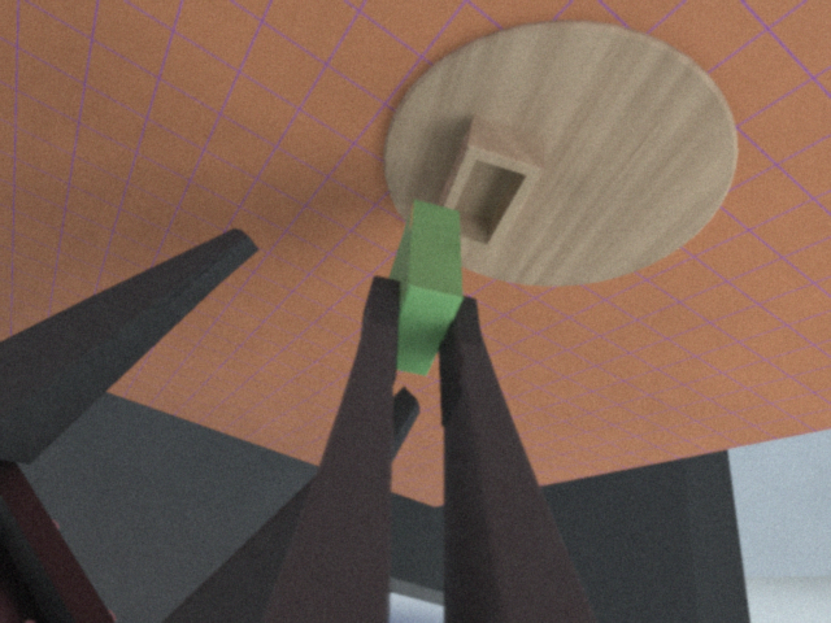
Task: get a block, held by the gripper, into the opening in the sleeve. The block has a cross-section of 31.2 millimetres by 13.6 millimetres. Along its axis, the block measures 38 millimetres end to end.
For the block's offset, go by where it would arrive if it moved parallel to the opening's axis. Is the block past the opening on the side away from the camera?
Yes
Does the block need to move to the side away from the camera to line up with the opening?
No
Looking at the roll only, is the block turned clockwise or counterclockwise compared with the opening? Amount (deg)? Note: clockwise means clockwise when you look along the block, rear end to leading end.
clockwise, 1°
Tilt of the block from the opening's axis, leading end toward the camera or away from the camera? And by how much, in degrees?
away, 14°
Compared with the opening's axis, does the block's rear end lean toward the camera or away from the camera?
toward
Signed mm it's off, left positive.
15.9 mm
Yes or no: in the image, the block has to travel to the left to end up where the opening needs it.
No
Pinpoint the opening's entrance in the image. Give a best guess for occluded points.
(482, 205)
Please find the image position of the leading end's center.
(421, 245)
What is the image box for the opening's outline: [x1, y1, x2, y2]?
[443, 159, 526, 244]
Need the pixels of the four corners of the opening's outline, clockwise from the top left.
(476, 159), (526, 175), (487, 244), (443, 231)
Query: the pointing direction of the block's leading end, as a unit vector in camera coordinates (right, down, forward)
[0.03, -0.70, 0.72]
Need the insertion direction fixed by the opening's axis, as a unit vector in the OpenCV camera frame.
[0.17, -0.83, 0.54]
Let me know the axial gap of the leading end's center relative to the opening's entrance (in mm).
11.0 mm
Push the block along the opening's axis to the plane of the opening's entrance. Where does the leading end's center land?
(427, 219)
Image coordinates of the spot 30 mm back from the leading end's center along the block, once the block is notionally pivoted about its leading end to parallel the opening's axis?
(403, 328)
